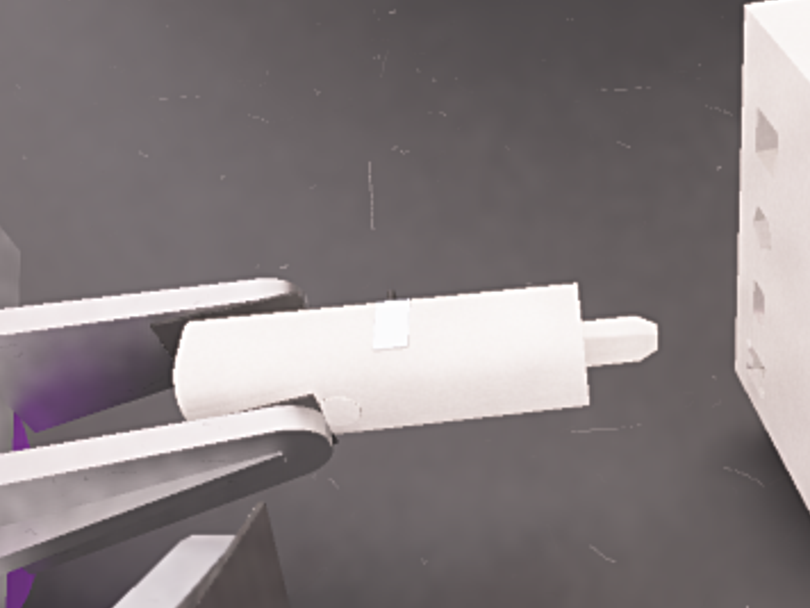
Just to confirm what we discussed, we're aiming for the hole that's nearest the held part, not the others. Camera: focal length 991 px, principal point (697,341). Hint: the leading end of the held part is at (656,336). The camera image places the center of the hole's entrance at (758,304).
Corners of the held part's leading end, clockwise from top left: (655,323), (657,333), (657,350), (655,340)
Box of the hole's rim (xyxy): [752, 280, 764, 327]
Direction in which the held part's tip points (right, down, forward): [0.99, -0.11, 0.12]
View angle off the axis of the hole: 73 deg
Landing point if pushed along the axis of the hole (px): (758,311)
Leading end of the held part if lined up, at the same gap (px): (656,329)
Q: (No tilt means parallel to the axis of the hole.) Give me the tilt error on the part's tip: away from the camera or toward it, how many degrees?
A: Toward the camera, 6°
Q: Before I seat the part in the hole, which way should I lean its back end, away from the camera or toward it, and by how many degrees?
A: Toward the camera, by 6 degrees.
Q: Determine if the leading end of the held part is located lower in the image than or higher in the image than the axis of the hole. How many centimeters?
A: Lower, 0.13 cm
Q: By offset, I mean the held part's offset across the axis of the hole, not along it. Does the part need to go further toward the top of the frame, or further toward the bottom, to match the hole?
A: Further toward the top
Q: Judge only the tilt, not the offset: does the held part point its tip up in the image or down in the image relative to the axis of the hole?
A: Down
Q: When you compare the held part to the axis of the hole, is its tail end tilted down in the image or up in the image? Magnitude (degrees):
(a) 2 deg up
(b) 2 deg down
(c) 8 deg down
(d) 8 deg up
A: d
